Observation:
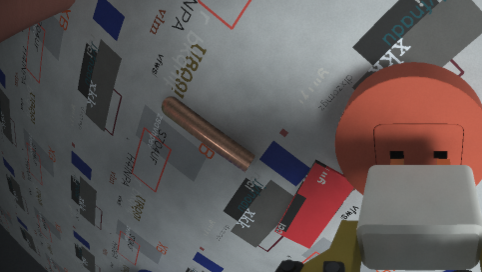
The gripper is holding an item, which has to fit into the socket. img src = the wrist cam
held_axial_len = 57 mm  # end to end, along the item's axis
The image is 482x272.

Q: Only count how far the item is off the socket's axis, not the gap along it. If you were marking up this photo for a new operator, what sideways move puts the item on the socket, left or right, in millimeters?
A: Left, 0.9 mm
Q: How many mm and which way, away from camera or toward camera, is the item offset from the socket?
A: 1.0 mm toward the camera.
